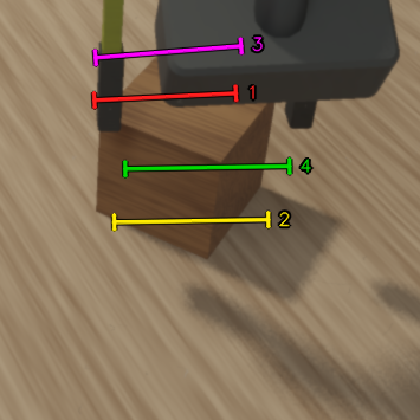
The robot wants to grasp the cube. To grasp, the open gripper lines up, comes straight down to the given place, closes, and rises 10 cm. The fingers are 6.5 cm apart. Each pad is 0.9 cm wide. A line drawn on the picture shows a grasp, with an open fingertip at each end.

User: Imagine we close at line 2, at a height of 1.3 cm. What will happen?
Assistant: It slips out as the fingers close.
